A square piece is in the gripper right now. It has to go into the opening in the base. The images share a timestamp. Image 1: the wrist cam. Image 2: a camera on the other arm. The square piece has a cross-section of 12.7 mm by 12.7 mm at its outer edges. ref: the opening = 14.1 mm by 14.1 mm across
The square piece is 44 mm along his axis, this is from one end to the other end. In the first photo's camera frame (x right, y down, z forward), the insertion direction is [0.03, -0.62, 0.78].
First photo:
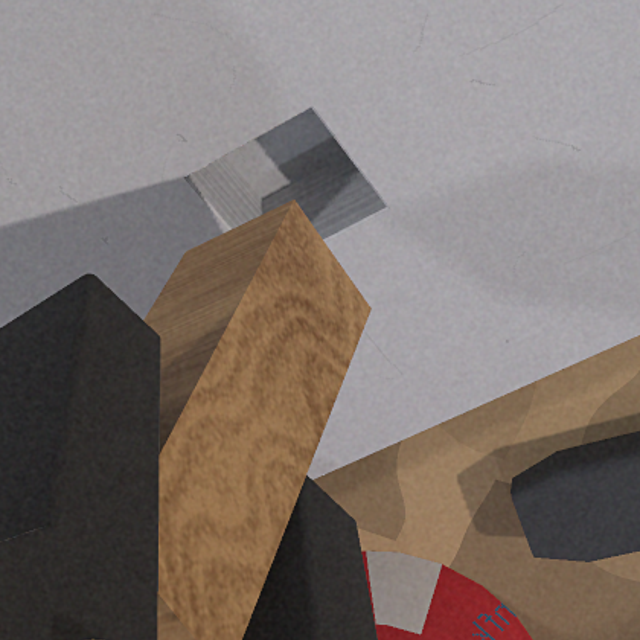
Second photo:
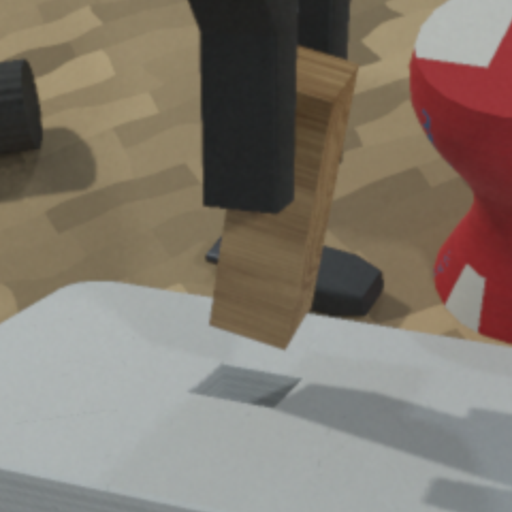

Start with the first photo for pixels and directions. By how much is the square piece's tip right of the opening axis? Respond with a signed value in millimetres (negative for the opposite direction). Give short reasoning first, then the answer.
Tip at (277, 279), opening at (287, 193)
Gap along the axis ≈ 11.9 mm
Pushed straight in, it lands at (272, 202)
Its miss has a component of 15.8 px left
Scale that way ≈ 10.21 px/mm
Offset = 15.8 / 10.21 = 1.5 mm
Answer: -1.5
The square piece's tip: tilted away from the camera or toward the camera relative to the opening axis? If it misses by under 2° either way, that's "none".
away
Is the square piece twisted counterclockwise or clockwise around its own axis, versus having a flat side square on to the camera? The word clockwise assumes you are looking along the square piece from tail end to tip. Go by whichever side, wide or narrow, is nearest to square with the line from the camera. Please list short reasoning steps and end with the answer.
Across its tip, its midline runs from (238, 226) to (315, 331)
Square to the camera, that would run from (215, 248) to (339, 310)
So it's rolled about 33° clockwise
Answer: clockwise
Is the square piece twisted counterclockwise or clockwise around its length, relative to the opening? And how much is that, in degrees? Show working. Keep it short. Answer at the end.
Across its tip, its midline runs from (238, 226) to (315, 331)
Matched to the opening, that would run from (241, 224) to (312, 333)
So it's rolled about 3° counterclockwise
Answer: counterclockwise, 3°
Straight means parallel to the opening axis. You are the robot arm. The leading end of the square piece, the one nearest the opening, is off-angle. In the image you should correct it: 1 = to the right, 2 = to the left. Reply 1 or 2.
2
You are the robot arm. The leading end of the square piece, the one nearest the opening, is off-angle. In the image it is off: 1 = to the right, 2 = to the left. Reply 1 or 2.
1
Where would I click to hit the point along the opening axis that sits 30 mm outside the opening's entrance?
(304, 411)
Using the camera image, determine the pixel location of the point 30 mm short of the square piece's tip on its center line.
(169, 494)
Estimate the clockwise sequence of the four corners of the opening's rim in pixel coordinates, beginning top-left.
(187, 178), (311, 108), (386, 208), (266, 270)
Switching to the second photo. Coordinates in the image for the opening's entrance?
(247, 384)
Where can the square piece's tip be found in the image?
(260, 315)
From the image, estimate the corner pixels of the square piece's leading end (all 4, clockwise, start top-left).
(237, 282), (311, 306), (285, 350), (208, 325)
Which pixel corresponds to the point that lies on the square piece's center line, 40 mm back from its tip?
(299, 94)
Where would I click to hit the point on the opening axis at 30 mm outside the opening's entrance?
(254, 203)
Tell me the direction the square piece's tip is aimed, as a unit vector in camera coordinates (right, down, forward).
[-0.16, 0.80, 0.58]
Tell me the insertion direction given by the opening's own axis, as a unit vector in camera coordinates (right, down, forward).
[-0.05, 0.95, 0.31]
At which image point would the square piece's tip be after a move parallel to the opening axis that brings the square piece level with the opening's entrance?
(257, 386)
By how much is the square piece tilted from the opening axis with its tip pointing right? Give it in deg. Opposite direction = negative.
-6
